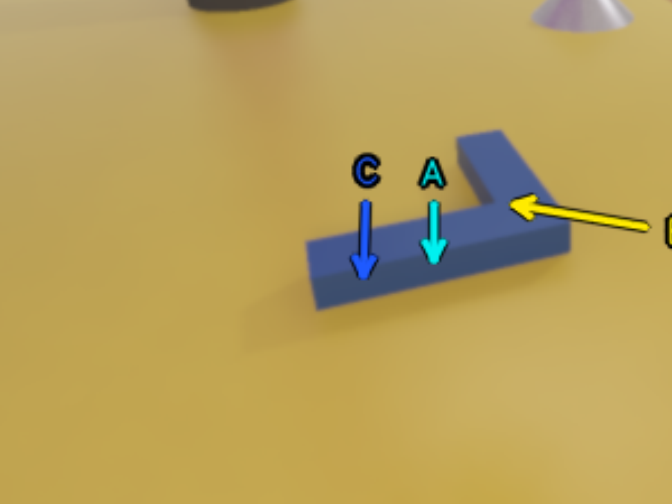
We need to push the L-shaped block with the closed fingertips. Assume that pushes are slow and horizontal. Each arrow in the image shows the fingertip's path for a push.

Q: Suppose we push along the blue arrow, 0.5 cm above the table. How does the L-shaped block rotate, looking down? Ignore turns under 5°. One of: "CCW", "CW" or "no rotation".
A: CCW

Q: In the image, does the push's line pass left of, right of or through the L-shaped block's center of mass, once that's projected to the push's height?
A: Left of it

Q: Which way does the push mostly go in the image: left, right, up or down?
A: down

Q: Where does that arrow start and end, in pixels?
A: From [365, 203] to [363, 275]
